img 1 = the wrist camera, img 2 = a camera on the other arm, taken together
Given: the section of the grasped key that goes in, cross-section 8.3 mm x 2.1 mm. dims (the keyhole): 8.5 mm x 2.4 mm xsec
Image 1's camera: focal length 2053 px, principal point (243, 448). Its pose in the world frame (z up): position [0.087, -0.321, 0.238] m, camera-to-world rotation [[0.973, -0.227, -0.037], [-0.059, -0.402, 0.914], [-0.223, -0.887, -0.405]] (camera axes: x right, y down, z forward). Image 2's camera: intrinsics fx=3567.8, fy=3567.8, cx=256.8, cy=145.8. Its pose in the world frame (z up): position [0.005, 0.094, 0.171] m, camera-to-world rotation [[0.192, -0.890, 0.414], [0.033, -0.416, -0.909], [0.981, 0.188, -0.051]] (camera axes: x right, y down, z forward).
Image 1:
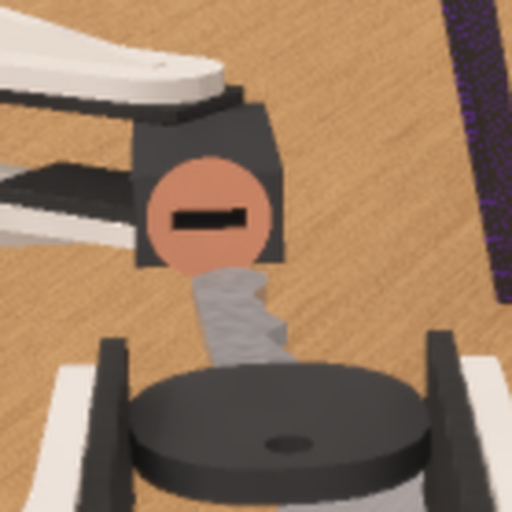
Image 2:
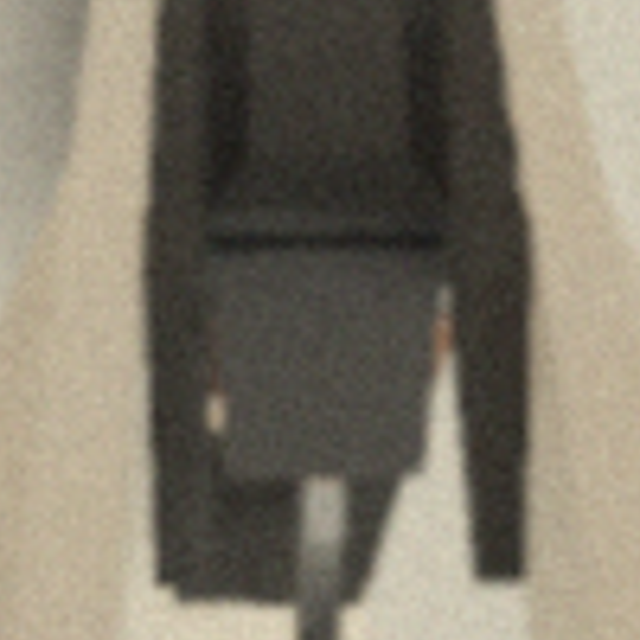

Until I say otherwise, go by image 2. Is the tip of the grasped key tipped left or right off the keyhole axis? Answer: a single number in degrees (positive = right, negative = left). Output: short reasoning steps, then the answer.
Tip at (323, 462)
30 mm back along its center line: (318, 587)
If it were straight, that would be at (321, 608)
The difference has a component of 3.0 px left
At about 14.12 px/mm, that's 3.0 / 14.12 = 0.2 mm
Its rear end leans asin(0.2 / 30) = 0° that way
Answer: 0
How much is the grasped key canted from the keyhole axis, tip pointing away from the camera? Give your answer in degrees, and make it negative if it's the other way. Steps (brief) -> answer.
Tip at (323, 462)
30 mm back along its center line: (318, 587)
If it were straight, that would be at (321, 608)
The difference has a component of 21.2 px away from the camera
At about 13.55 px/mm, that's 21.2 / 13.55 = 1.6 mm
Its rear end leans asin(1.6 / 30) = 3° that way, so its tip points towards the camera
Answer: -3
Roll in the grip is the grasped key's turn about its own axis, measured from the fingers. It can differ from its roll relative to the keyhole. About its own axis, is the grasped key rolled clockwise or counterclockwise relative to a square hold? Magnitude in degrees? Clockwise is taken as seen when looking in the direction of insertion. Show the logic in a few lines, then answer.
Across its tip, its midline runs from (307, 463) to (340, 462)
Square in the fingers, that would run from (307, 463) to (340, 462)
So it's rolled about 0°
Answer: 0°
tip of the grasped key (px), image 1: (229, 277)
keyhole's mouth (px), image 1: (208, 219)
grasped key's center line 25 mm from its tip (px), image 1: (254, 356)
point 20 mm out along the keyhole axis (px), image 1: (215, 268)
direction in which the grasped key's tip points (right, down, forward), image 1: [-0.10, -0.36, 0.93]
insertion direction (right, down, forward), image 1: [-0.05, -0.36, 0.93]
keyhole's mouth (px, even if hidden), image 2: (321, 337)
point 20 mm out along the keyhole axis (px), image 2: (320, 458)
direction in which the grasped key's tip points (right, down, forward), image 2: [-0.01, -0.38, -0.93]
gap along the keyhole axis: 24.3 mm
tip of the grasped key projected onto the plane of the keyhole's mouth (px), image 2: (326, 315)
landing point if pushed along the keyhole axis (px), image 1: (220, 216)
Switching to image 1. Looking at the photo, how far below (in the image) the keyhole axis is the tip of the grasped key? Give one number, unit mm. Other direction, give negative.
-0.3
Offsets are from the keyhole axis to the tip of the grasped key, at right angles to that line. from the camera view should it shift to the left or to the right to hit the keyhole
to the left
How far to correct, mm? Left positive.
1.3 mm
